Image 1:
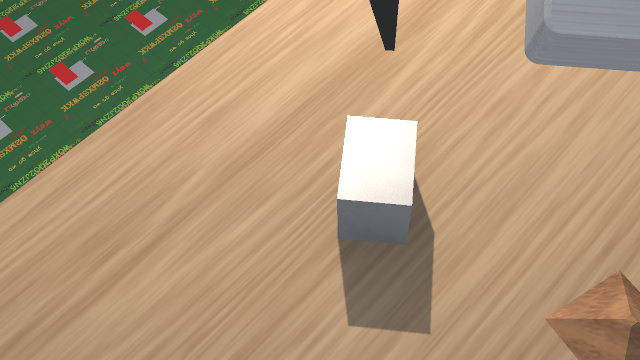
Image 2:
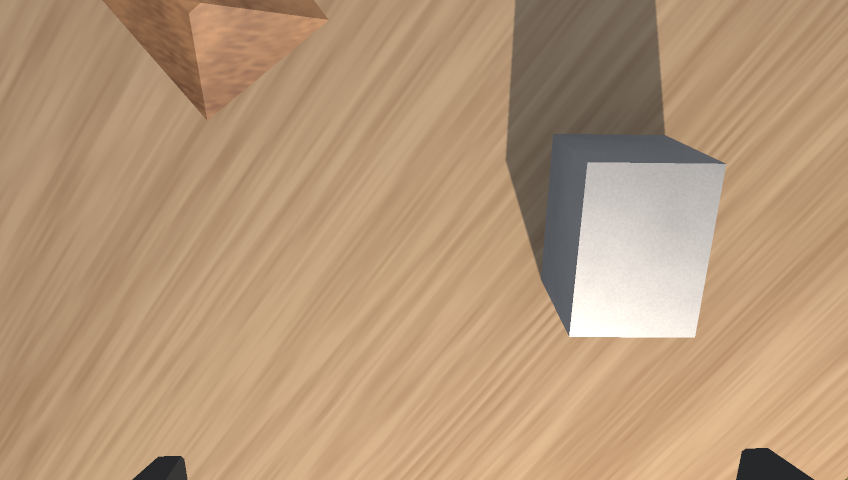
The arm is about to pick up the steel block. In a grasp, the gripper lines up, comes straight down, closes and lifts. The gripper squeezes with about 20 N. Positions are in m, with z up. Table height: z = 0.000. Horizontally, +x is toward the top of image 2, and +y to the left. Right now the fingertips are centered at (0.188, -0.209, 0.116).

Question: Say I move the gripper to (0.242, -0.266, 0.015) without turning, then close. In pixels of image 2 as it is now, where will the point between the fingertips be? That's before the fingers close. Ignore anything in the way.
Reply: (619, 121)

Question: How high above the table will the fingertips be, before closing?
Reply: 0.015 m

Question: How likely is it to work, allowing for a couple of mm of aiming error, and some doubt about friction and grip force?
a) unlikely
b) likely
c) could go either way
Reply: c
